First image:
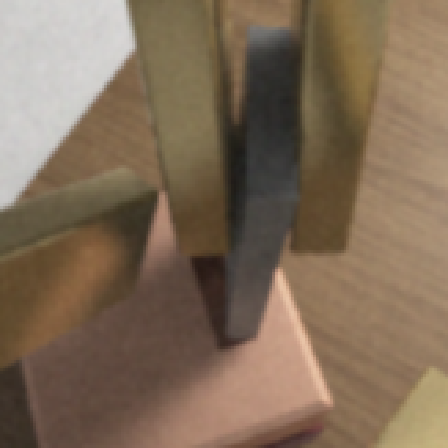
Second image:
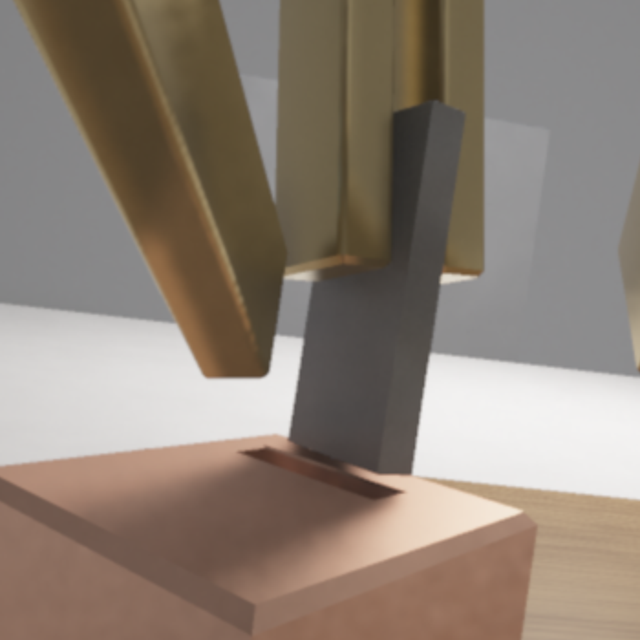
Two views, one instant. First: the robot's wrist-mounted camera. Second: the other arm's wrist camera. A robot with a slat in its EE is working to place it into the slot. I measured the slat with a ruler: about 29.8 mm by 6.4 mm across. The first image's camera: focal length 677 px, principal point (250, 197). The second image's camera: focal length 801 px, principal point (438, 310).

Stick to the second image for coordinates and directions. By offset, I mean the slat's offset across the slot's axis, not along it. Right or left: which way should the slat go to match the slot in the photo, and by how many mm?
Left, 4.7 mm

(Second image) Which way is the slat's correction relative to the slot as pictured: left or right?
Left

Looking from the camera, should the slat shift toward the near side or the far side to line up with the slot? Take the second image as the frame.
Near side

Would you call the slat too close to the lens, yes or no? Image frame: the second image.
No

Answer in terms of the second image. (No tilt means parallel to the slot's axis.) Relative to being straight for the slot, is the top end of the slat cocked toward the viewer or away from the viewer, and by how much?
Away from the viewer, 6.0°
